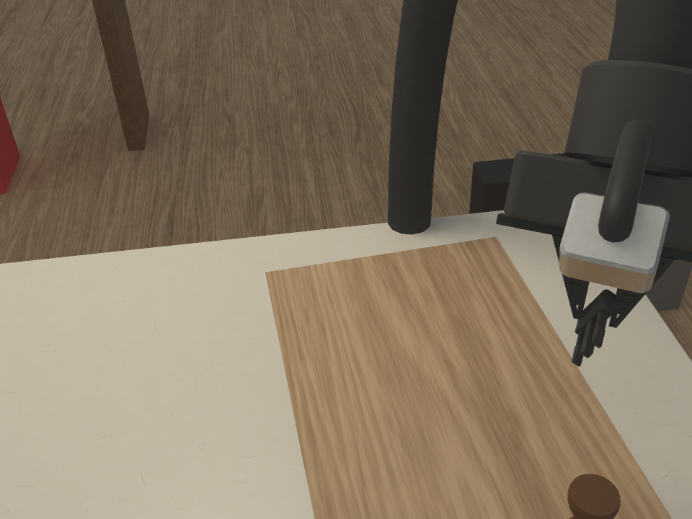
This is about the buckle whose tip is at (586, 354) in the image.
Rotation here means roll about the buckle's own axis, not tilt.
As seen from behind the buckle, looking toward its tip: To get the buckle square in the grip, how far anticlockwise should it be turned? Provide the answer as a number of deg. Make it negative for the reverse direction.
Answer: -26.9
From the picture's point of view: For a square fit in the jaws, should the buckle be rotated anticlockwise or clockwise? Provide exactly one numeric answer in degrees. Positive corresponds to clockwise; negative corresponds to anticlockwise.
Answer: -26.9
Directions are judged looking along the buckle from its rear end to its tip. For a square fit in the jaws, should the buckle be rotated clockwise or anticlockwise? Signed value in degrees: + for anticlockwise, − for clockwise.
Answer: -26.9
